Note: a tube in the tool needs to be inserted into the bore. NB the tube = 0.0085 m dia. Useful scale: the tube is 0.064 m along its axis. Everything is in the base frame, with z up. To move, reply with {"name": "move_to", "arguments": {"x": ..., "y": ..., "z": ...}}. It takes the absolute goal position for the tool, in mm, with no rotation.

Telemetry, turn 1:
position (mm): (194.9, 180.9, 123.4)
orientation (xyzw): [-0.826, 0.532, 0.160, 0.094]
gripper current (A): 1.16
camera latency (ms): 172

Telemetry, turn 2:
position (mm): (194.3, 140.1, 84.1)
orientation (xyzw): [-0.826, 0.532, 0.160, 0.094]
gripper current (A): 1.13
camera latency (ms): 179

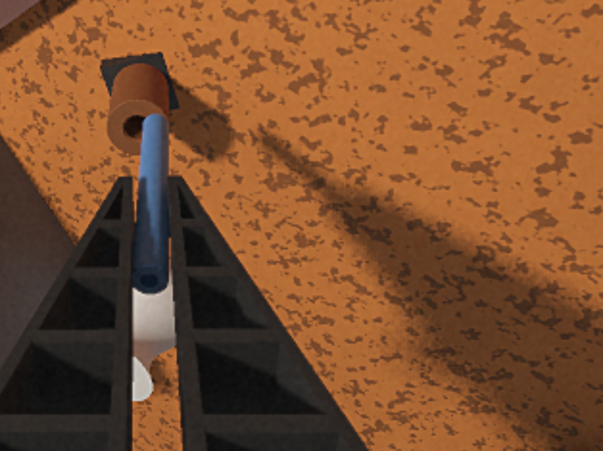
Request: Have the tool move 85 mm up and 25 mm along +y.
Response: {"name": "move_to", "arguments": {"x": 194.3, "y": 165.1, "z": 169.1}}
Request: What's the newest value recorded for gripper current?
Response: 1.13 A
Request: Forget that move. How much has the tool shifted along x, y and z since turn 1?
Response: (-0.6, -40.8, -39.3)
